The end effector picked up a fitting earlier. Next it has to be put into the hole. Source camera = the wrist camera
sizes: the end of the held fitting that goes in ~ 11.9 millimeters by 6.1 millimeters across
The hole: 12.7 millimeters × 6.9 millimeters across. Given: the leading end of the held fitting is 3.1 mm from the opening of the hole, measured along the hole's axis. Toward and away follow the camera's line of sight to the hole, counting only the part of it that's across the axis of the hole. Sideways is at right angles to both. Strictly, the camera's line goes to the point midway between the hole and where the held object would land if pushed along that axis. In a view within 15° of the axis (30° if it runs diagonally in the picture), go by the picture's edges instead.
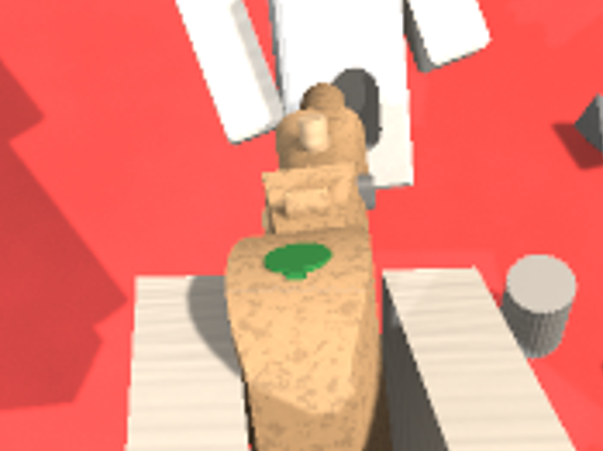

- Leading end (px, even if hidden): [325, 123]
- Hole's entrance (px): [355, 111]
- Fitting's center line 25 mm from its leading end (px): [322, 184]
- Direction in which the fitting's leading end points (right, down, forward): [0.12, -0.39, 0.91]
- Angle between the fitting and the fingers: 6.8°
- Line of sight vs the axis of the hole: 17.4°
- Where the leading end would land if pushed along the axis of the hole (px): [322, 116]
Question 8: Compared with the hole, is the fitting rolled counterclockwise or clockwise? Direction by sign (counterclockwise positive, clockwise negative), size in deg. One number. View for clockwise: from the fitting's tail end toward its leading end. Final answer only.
1.7
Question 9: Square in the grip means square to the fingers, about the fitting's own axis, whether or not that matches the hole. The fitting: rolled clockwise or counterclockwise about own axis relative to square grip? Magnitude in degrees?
7.3° counterclockwise
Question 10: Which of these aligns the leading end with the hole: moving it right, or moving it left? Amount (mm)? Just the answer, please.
4.5 mm right
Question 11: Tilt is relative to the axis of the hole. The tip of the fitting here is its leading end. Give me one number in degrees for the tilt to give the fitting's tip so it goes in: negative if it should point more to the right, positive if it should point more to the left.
+6.6°
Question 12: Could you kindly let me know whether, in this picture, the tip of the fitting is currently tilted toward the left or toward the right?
The tip is tilted toward the right.
